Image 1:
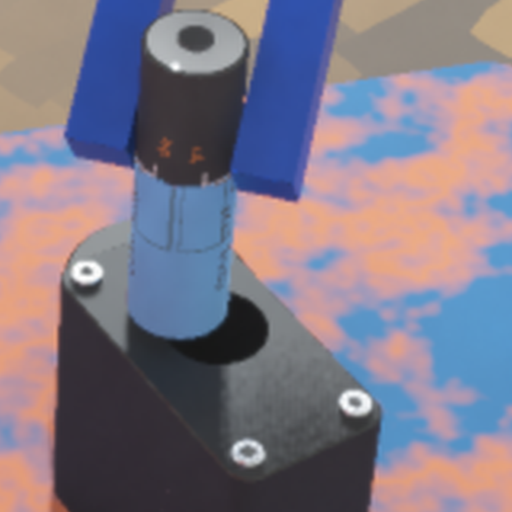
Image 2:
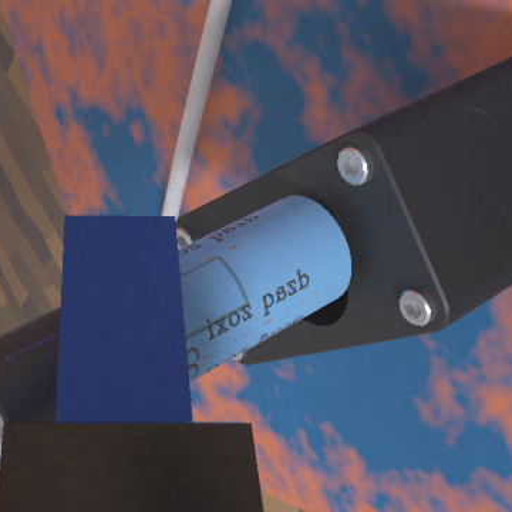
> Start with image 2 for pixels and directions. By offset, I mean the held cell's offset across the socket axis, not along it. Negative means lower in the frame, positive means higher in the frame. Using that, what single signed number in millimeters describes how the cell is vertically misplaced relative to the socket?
+4 mm

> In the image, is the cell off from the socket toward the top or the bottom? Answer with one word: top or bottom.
top

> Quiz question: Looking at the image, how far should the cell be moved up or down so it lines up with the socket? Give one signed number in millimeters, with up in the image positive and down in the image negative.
-4 mm

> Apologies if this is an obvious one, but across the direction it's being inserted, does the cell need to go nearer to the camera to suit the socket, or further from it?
further
